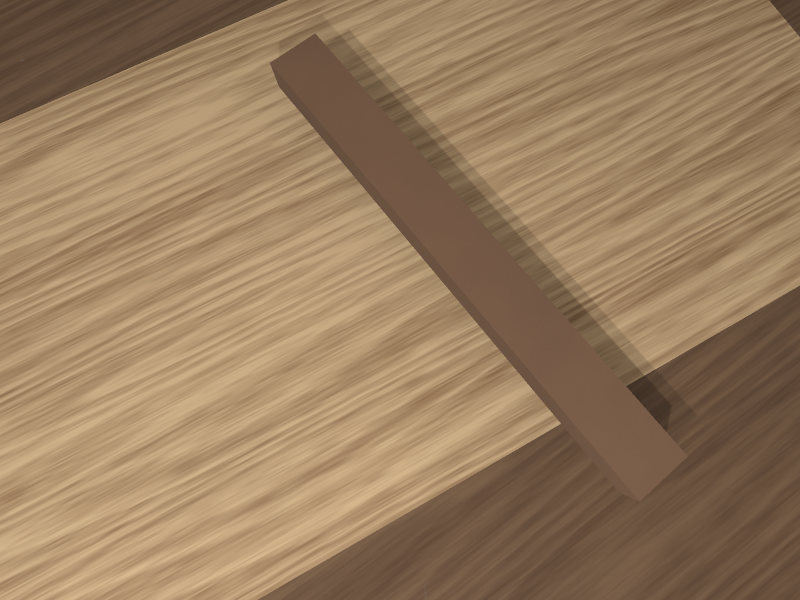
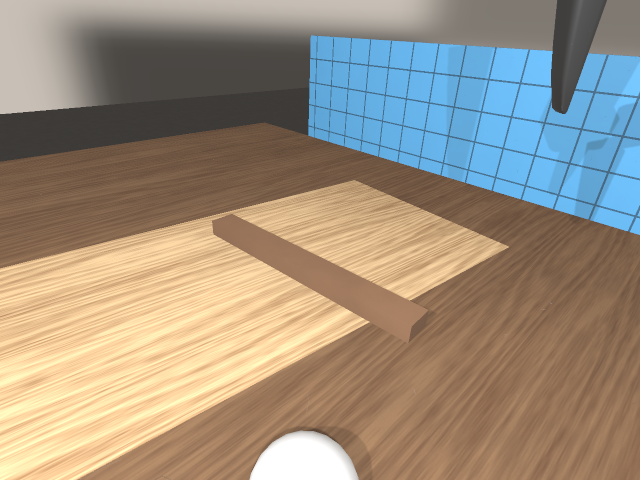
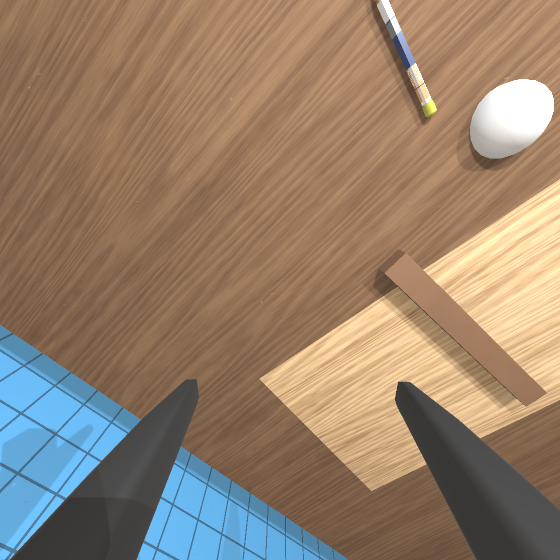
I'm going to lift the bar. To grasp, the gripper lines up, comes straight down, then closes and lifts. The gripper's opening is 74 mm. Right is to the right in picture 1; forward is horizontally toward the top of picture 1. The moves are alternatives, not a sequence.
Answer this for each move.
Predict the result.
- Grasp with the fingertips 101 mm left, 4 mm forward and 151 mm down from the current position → It slips out as the fingers close.
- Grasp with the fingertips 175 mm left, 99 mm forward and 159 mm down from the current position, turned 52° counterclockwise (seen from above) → It's held firmly, and lifts cleanly.
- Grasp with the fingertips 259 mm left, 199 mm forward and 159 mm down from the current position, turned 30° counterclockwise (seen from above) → A finger catches its edge, and pushes it aside.
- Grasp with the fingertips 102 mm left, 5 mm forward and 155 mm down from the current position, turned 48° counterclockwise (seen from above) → It's held firmly, and lifts cleanly.
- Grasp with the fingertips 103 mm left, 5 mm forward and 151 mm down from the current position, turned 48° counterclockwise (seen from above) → It's held firmly, and lifts cleanly.
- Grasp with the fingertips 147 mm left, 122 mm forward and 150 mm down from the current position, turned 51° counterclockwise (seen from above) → A finger hits the bar on the way in.
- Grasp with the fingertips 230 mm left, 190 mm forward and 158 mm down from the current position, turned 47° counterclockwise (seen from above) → It's held firmly, and lifts cleanly.
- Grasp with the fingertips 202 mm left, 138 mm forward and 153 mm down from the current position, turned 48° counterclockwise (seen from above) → It's held firmly, and lifts cleanly.
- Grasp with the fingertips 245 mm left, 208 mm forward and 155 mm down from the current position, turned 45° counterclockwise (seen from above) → The fingers miss it, and close on air.
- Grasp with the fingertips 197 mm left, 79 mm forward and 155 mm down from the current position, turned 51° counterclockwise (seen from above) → A finger hits the bar on the way in.
